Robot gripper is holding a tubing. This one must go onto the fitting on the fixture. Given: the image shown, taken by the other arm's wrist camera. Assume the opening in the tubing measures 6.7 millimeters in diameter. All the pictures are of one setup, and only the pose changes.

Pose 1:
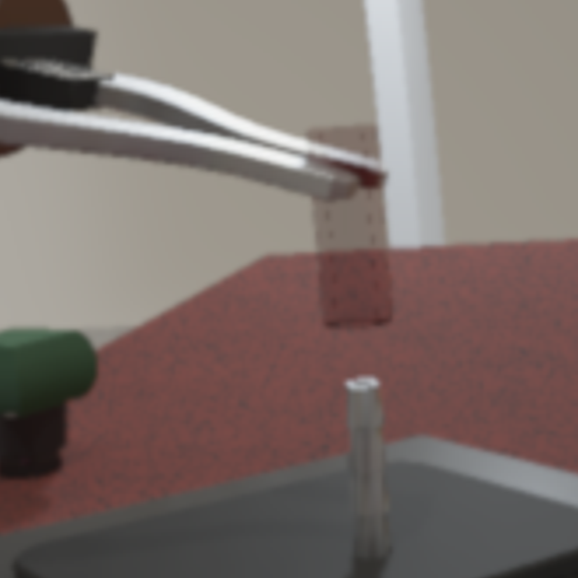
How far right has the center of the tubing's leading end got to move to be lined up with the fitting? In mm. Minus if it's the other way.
0.1

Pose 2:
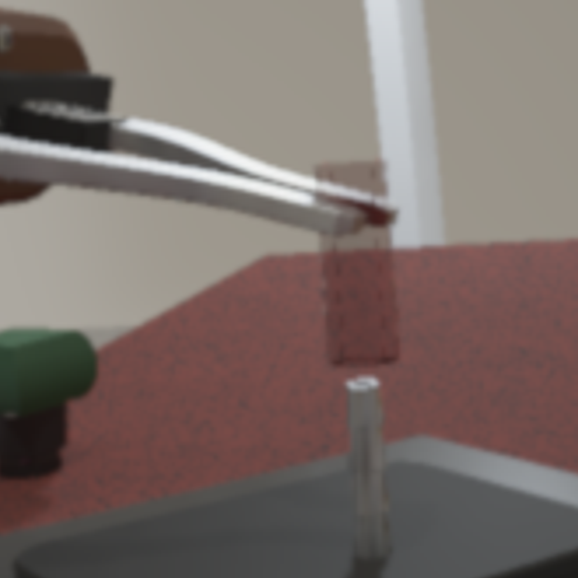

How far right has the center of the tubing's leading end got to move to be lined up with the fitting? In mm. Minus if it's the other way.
-0.5

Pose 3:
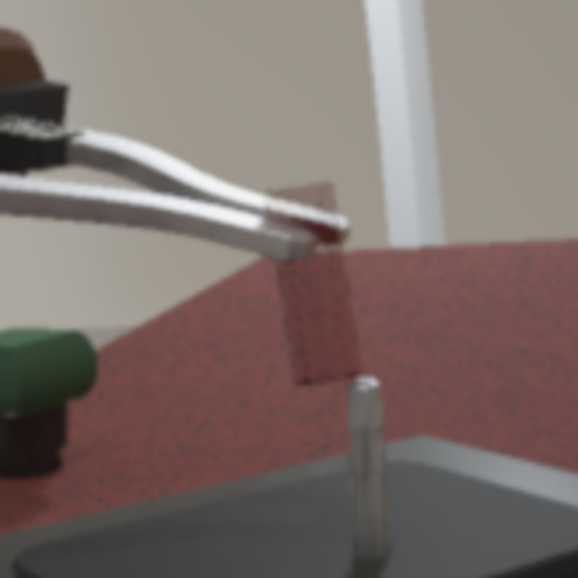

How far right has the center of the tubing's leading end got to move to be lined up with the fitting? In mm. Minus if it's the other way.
5.5

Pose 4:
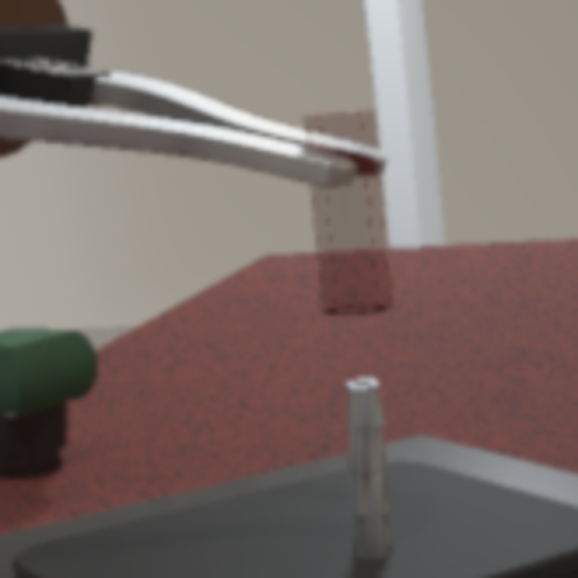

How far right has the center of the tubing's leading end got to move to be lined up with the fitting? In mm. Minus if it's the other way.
0.0

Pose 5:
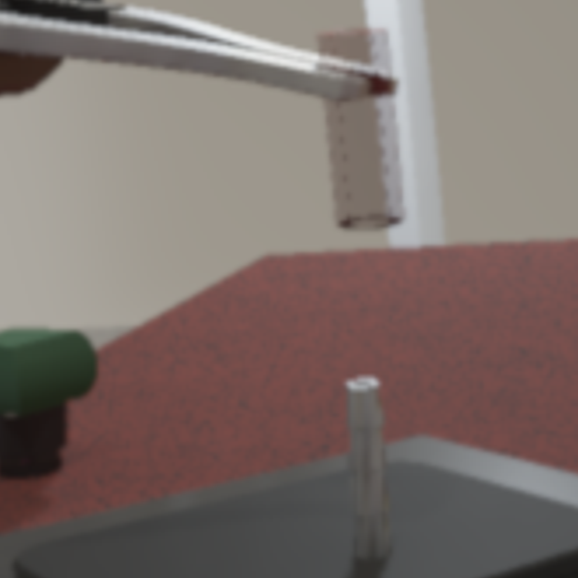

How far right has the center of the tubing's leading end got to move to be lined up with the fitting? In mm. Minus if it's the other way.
-3.3
